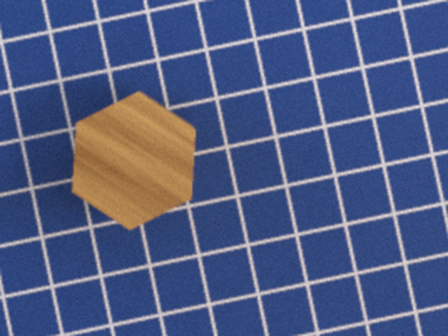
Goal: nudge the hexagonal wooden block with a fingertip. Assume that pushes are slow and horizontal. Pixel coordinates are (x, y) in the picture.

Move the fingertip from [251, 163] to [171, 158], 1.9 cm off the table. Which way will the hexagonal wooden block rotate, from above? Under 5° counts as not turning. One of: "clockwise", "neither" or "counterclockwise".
neither

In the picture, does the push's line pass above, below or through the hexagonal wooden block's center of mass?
Through it

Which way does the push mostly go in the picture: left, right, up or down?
left
